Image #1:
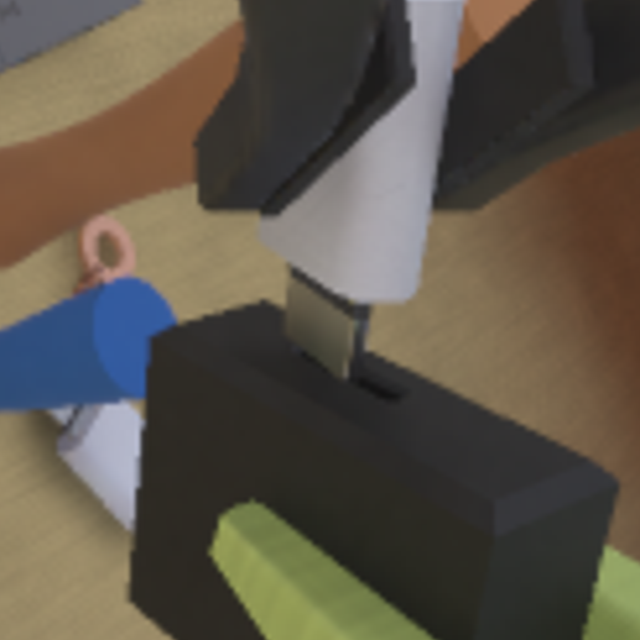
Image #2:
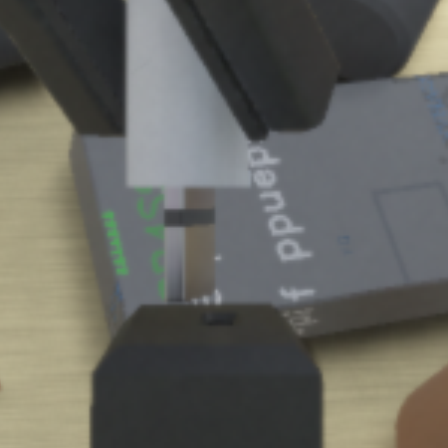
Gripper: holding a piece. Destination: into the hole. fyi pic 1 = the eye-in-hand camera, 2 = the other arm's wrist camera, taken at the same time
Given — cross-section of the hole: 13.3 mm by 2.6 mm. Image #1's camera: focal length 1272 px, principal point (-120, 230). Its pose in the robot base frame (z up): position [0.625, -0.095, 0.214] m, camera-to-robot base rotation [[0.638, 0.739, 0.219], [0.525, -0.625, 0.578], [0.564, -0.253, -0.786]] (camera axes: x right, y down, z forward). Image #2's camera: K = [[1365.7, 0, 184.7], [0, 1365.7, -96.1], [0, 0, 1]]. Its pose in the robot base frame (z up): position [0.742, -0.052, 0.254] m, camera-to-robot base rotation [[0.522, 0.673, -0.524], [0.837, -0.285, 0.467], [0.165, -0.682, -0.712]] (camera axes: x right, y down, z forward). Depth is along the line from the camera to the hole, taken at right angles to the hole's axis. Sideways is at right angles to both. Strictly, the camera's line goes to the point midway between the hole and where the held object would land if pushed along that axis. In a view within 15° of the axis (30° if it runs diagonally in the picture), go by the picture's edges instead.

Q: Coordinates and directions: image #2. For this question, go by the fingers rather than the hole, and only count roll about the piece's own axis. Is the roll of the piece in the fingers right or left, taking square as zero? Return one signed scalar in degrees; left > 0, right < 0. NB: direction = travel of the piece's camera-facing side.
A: -15
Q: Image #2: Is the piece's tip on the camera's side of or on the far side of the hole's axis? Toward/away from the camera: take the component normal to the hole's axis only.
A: far side
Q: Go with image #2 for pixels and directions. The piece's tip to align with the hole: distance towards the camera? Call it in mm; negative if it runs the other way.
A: 1.6
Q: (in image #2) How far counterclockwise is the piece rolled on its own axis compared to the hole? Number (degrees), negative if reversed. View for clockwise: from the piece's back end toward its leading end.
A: -15
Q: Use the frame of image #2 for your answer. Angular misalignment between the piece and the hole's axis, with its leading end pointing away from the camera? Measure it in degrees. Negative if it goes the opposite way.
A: 0
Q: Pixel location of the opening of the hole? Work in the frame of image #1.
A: (348, 370)
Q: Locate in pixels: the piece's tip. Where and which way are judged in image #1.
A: (319, 355)
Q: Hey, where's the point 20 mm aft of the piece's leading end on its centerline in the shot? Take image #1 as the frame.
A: (343, 181)
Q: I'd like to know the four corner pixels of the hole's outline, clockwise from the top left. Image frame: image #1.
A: (294, 349), (310, 344), (406, 392), (389, 398)
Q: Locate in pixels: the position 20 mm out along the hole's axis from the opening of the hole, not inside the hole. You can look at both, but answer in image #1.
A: (373, 197)
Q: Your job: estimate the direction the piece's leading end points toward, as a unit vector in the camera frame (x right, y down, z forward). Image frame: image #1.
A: [0.00, 0.93, 0.36]
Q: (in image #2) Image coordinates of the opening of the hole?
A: (220, 318)
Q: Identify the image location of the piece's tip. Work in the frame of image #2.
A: (190, 298)
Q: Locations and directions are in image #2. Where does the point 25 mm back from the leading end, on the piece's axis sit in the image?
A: (189, 51)
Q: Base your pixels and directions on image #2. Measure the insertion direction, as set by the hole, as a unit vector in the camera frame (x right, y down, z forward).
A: [0.00, 0.98, -0.21]
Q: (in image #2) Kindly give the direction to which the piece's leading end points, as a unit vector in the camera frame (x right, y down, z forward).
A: [0.00, 0.98, -0.21]
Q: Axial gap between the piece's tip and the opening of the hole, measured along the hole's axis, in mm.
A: 1.8 mm
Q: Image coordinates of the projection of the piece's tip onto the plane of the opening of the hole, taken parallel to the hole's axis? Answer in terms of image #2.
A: (190, 317)
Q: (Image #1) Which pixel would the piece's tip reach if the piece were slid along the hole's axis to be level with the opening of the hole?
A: (317, 370)
